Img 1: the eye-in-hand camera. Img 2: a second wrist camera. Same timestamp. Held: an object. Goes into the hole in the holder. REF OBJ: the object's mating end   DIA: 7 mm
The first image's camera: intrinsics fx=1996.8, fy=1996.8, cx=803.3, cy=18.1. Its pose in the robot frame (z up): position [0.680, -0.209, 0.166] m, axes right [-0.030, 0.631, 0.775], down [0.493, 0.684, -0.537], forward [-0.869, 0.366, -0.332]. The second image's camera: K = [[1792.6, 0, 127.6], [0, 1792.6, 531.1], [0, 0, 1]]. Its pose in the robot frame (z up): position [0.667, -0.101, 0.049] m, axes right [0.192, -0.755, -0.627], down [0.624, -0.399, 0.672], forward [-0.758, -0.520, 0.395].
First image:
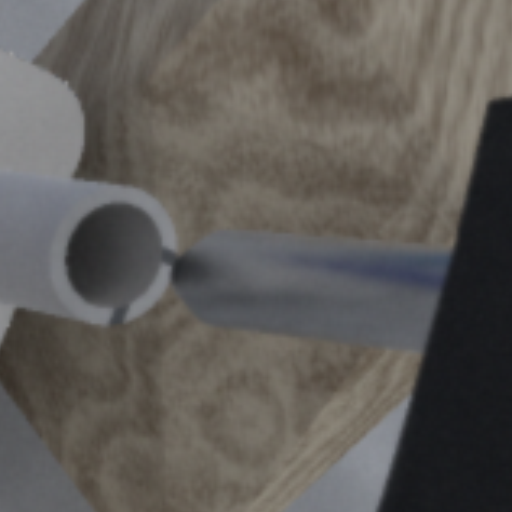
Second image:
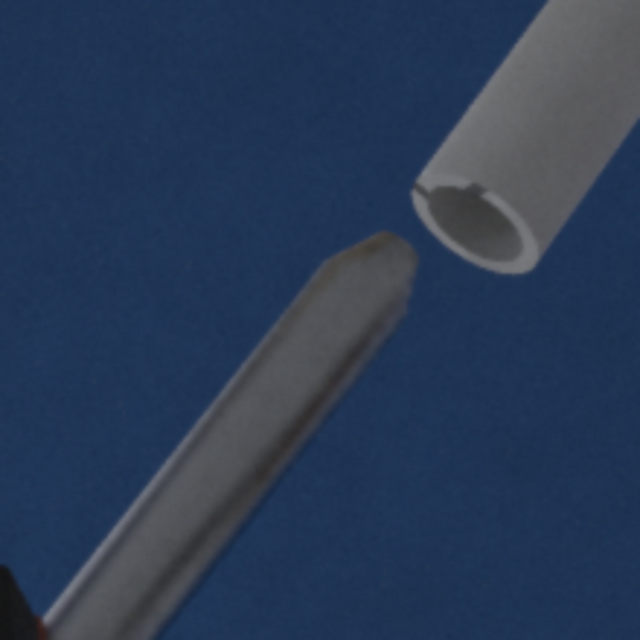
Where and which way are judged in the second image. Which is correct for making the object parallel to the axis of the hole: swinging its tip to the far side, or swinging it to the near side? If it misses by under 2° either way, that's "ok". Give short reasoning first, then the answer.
If it were straight, the object would be seen about 64° from end-on
It's seen about 67° from end-on
Its back end leans 67 - 64 = 3° to the far side, so its tip points to the near side
Answer: far side
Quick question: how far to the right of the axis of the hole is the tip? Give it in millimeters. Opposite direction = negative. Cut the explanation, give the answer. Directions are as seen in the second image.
-3.3
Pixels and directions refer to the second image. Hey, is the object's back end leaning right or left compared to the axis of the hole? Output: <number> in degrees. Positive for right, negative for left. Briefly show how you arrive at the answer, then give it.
Tip at [398, 248]
30 mm back along its center line: [135, 587]
If it were straight, that would be at [147, 591]
The difference has a component of 12.9 px left
At about 15.3 px/mm, that's 12.9 / 15.3 = 0.8 mm
Its back end leans asin(0.8 / 30) = 2° that way, so its tip points right
Answer: -2
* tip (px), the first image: [190, 274]
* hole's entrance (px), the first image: [115, 255]
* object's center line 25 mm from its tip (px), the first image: [417, 297]
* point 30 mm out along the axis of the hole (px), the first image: [366, 300]
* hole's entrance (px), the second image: [474, 224]
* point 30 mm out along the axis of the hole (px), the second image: [231, 561]
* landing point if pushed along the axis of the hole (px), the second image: [437, 194]
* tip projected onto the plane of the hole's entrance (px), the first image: [153, 267]
